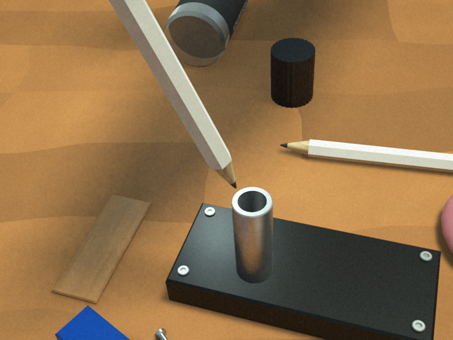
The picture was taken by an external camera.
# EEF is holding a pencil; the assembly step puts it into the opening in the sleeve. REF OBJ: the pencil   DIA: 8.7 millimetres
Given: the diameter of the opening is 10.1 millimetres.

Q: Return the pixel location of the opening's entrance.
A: (252, 201)
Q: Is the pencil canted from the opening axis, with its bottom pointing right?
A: Yes
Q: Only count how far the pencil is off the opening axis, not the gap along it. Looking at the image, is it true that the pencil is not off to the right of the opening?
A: Yes
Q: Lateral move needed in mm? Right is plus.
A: 5.4 mm
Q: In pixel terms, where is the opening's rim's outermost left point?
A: (237, 202)
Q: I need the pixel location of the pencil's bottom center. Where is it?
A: (235, 187)
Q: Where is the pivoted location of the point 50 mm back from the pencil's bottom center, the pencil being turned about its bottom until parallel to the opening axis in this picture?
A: (227, 65)
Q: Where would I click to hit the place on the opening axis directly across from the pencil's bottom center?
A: (251, 195)
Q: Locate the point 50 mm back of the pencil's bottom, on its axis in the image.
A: (172, 78)
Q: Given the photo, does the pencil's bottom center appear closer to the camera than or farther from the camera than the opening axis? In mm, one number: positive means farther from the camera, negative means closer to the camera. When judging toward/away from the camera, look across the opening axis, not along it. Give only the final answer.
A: 4.1
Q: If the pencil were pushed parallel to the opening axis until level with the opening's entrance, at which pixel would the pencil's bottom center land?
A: (236, 193)
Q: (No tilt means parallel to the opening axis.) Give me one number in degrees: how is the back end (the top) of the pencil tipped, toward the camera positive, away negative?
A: +2°
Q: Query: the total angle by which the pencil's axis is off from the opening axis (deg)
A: 19°
